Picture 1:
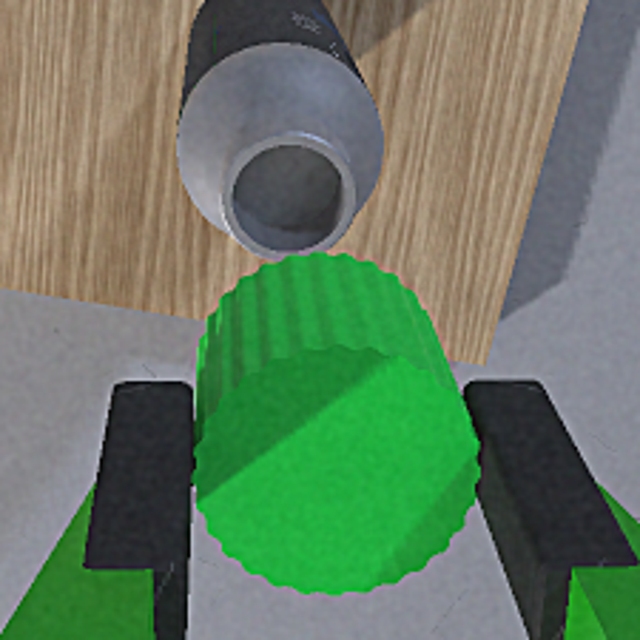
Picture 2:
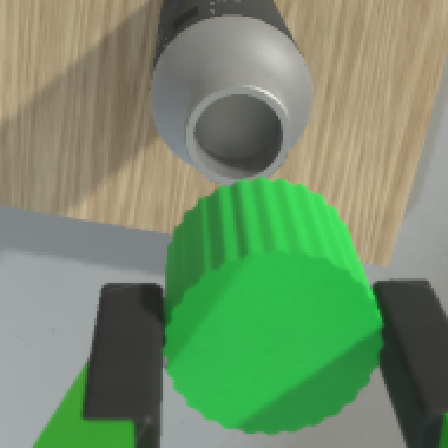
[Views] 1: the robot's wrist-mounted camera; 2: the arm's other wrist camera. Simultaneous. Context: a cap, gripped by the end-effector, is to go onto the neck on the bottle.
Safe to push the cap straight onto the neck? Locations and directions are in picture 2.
Yes. It's lined up and straight, so push it straight on.
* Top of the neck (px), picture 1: (288, 199)
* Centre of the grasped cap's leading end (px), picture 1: (317, 363)
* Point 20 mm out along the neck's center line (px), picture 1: (297, 249)
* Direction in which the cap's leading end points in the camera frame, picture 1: [-0.01, -0.32, 0.95]
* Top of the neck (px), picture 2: (238, 137)
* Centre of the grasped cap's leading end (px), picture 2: (259, 264)
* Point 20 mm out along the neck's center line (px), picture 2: (245, 176)
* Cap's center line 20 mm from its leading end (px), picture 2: (273, 343)
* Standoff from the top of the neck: 52 mm
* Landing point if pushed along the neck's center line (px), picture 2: (238, 137)
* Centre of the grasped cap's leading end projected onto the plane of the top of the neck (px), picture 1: (289, 198)
